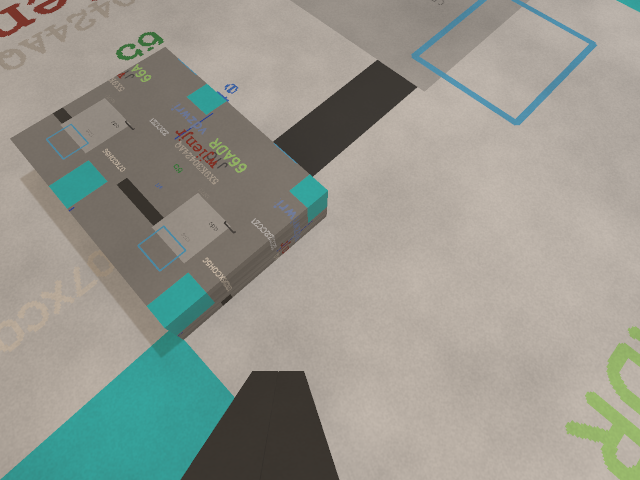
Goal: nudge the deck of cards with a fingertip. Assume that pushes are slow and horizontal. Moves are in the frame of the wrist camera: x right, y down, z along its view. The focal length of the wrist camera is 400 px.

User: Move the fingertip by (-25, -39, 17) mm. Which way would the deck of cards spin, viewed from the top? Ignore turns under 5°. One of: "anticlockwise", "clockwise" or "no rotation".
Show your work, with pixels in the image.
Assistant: The push goes from (278, 379) to (206, 239).
In the image, it goes mostly up.
The center of mass is at (173, 178).
The push's line passes through the center of mass.
Pushing up, through the center of mass, slides it with almost no turn.
Answer: no rotation
